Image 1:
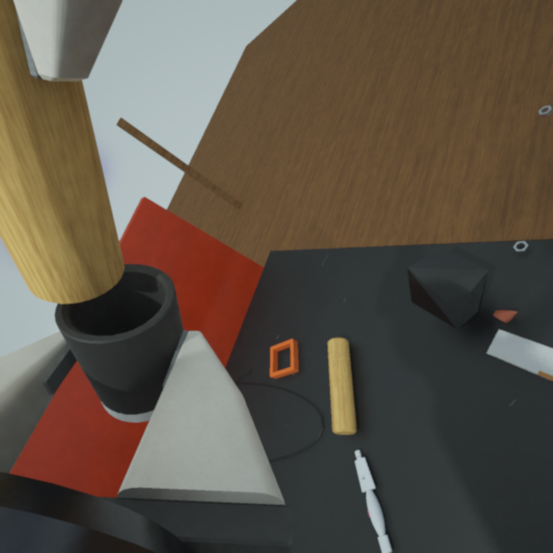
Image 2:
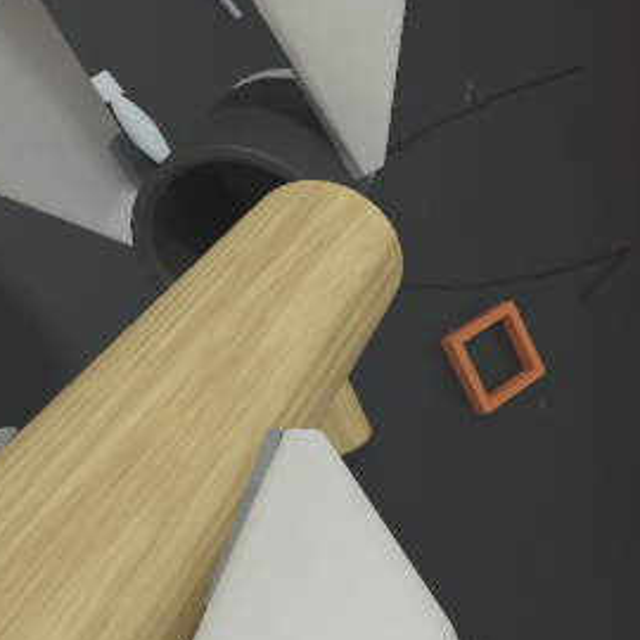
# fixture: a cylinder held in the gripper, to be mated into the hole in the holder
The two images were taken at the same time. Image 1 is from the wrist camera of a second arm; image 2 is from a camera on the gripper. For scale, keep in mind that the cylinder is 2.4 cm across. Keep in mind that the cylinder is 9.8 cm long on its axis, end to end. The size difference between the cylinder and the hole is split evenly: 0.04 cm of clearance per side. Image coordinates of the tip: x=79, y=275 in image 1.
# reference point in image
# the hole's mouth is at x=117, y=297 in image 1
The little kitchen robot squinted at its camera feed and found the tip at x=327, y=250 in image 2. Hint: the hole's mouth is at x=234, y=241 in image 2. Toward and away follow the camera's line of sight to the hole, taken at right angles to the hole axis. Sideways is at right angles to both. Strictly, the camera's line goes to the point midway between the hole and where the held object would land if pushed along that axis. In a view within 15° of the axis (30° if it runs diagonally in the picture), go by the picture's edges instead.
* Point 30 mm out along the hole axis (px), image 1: x=80, y=197
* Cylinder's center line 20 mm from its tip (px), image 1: x=58, y=217
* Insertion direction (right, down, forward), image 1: [-0.05, 0.76, 0.65]
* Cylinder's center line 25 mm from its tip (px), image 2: x=264, y=330
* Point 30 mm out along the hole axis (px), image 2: x=168, y=344
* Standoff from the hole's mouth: 1.7 mm
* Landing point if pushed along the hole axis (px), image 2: x=329, y=245
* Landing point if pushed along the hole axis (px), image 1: x=81, y=280
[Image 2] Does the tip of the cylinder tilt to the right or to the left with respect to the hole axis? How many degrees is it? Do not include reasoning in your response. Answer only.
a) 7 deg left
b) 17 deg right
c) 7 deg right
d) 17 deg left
c
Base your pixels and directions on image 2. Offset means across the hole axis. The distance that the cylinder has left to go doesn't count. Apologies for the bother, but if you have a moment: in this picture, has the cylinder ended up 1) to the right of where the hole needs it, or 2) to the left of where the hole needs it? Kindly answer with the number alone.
1
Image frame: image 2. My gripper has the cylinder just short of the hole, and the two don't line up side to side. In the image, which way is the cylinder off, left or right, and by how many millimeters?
Right, 12.6 mm
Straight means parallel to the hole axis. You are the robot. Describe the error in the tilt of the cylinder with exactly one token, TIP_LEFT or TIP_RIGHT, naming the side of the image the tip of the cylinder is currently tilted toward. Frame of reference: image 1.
TIP_LEFT
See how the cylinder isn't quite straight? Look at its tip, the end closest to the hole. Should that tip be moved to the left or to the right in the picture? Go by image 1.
Right
